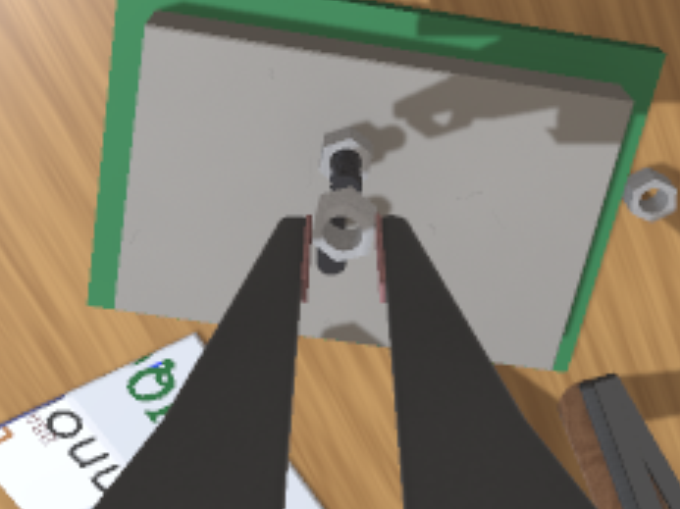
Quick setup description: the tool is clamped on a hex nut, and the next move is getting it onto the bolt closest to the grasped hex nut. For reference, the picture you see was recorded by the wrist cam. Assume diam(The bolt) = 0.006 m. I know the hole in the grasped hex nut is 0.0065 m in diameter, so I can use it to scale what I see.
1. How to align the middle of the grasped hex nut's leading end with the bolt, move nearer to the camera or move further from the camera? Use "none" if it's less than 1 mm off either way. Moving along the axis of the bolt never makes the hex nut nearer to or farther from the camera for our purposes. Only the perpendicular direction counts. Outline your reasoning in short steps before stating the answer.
Leading end at [346, 213], bolt at [346, 189]
Gap along the axis ≈ 11.4 mm
Pushed straight on, it lands at [345, 174]
Its miss has a component of 14.9 px nearer to the camera
Scale that way ≈ 4.79 px/mm
Offset = 14.9 / 4.79 = 3.1 mm
So: Further
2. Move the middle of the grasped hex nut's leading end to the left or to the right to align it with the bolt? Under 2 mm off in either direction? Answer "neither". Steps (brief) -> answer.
Leading end at [346, 213], bolt at [346, 189]
Gap along the axis ≈ 11.4 mm
Pushed straight on, it lands at [345, 174]
Its miss has a component of 0.2 px to the left
Scale that way ≈ 5.44 px/mm
Offset = 0.2 / 5.44 = 0.0 mm
So: neither
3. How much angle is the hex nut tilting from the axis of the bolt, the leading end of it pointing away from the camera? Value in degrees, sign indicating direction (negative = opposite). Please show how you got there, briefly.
If it were straight, the hex nut would be seen about 36° from end-on
It's seen about 37° from end-on
Its back end leans 37 - 36 = 1° further from the camera, so its leading end points nearer to the camera
So: -1
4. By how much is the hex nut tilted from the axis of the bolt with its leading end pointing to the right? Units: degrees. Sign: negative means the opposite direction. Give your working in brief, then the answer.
Leading end at [346, 213]
10 mm back along its center line: [338, 254]
If it were straight, that would be at [346, 254]
The difference has a component of 8.0 px to the left
At about 6.51 px/mm, that's 8.0 / 6.51 = 1.2 mm
Its back end leans asin(1.2 / 10) = 7° that way, so its leading end points to the right
So: 7
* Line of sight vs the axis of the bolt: 34°
